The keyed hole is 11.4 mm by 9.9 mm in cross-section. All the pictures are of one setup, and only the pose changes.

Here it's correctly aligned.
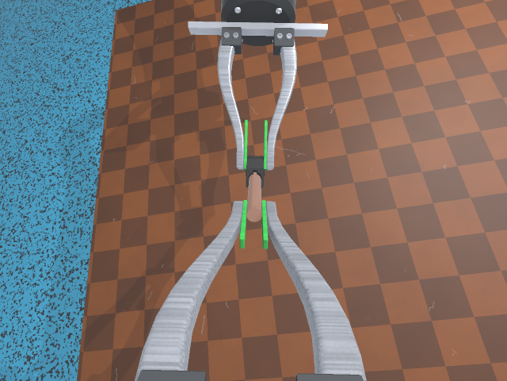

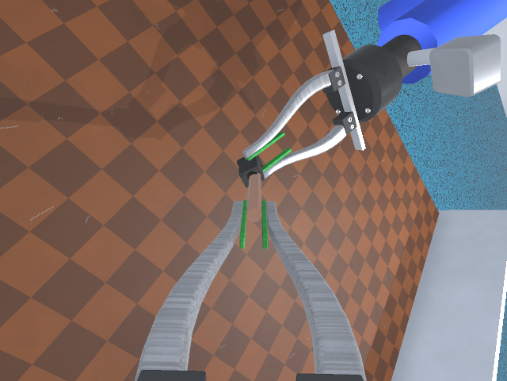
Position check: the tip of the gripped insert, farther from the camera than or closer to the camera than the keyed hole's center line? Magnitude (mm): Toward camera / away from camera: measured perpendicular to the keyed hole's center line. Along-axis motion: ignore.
0.6 mm closer
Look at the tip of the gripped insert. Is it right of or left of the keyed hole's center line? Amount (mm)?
2.0 mm right
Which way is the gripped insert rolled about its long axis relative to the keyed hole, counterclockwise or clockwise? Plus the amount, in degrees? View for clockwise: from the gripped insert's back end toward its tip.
33 degrees counterclockwise
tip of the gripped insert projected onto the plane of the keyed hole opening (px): [254, 176]
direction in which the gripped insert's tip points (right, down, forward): [0.01, -0.42, 0.91]
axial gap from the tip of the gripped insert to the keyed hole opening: 6.0 mm

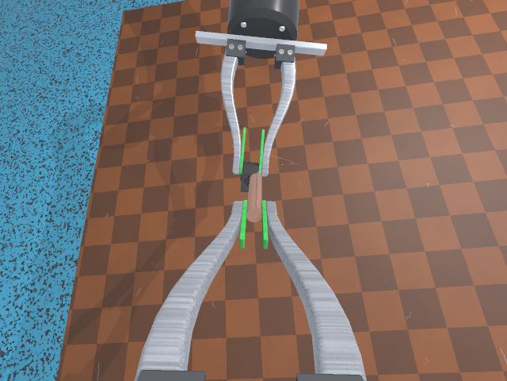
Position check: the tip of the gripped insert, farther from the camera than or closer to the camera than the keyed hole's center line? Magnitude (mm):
8.4 mm closer
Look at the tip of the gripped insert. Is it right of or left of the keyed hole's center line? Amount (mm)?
5.0 mm right
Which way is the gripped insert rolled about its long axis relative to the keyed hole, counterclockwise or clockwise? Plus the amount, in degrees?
20 degrees clockwise
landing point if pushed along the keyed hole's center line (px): [255, 173]
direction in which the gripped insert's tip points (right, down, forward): [0.03, -0.43, 0.90]
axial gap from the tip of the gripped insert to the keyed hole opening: 11.2 mm

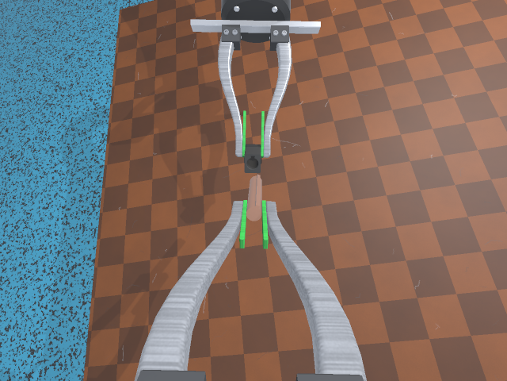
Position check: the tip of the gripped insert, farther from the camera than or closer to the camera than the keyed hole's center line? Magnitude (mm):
6.3 mm farther
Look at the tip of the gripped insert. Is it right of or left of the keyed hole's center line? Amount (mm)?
3.2 mm right
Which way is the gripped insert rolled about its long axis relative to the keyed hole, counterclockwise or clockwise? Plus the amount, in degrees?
21 degrees clockwise
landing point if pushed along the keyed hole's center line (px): [256, 170]
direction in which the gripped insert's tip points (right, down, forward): [0.03, -0.38, 0.92]
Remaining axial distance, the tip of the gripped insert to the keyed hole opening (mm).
Unclear at this size: about 21 to 45 mm. A closer look would help.

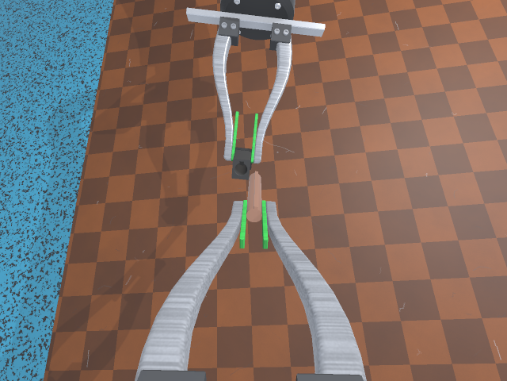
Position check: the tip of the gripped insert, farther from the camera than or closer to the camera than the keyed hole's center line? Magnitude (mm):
3.4 mm farther
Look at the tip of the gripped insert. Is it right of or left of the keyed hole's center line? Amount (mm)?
11.8 mm right
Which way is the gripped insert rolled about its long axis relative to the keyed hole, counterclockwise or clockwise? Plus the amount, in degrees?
5 degrees clockwise
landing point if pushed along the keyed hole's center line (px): [255, 174]
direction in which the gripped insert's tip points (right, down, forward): [0.02, -0.44, 0.90]
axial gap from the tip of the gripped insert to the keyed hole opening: 7.8 mm
